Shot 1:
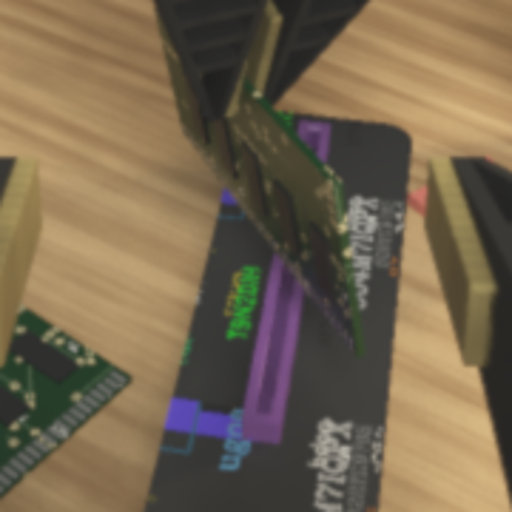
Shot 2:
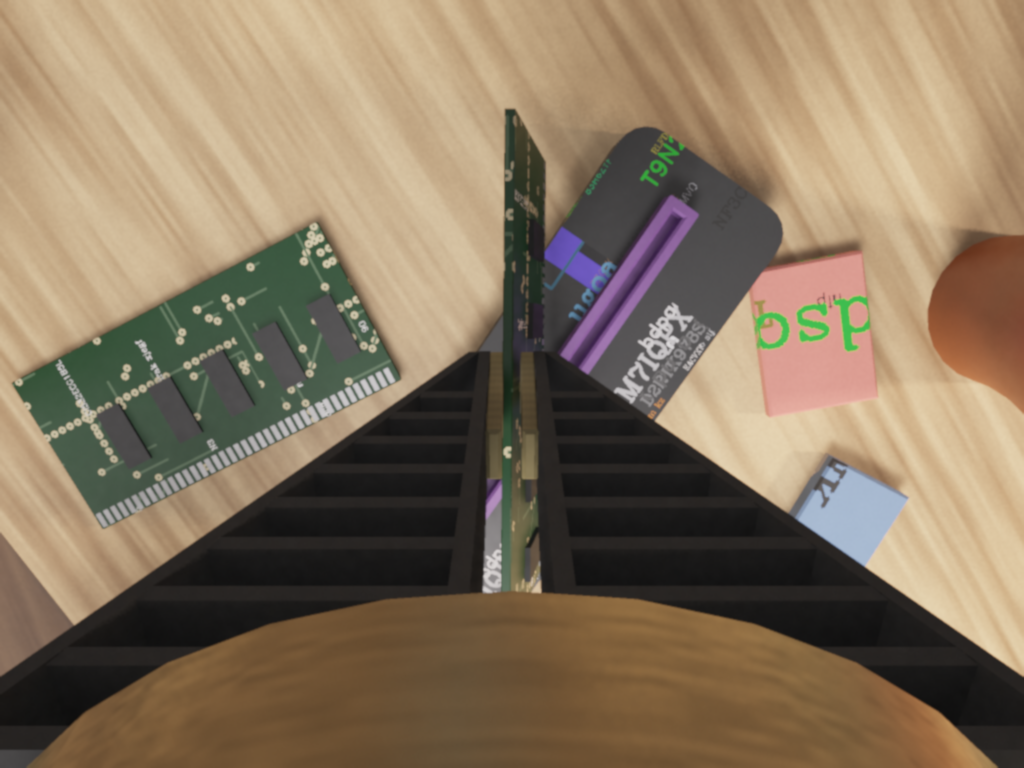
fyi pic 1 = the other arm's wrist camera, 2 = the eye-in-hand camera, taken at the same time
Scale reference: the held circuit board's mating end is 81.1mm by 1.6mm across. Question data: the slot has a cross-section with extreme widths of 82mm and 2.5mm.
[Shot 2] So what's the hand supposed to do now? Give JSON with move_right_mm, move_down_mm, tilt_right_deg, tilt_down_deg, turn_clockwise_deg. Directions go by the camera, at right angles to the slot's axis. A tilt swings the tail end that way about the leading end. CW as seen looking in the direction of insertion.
{"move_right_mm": 4.7, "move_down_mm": 3.7, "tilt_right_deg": 8, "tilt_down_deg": 6, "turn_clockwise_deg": 34}

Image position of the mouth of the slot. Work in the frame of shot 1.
(291, 253)

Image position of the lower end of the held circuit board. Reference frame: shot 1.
(263, 232)

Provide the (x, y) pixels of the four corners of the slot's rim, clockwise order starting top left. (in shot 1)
(308, 130), (319, 132), (270, 407), (257, 405)

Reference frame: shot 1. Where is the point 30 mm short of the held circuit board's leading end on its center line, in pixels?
(240, 111)

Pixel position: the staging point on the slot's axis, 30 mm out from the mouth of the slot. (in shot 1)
(299, 138)

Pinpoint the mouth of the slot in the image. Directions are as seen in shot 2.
(561, 382)

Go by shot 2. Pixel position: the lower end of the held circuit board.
(539, 368)

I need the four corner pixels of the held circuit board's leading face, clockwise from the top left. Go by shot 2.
(538, 172), (546, 172), (541, 558), (533, 558)

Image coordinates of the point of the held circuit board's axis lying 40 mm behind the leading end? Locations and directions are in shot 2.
(507, 383)

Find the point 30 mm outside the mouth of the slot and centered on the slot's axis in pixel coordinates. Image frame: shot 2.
(570, 414)

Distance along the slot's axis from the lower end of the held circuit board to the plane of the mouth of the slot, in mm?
4.6 mm

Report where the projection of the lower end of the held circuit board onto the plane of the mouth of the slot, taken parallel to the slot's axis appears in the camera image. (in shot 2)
(539, 365)

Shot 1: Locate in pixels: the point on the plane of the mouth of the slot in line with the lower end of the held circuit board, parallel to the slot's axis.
(263, 248)
